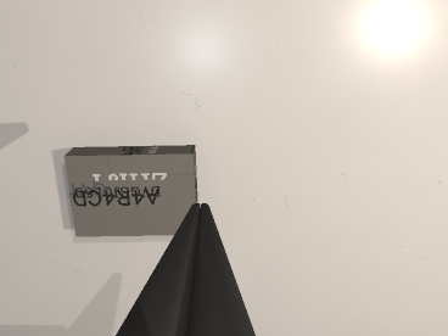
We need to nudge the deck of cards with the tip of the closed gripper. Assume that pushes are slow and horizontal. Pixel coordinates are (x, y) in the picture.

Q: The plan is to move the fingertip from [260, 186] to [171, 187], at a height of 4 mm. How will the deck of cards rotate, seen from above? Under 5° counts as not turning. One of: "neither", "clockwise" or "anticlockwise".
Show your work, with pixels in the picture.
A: In the picture, it goes mostly left.
The center of mass is at [135, 191].
The push's line passes through the center of mass.
Pushing left, through the center of mass, slides it with almost no turn.
Answer: neither
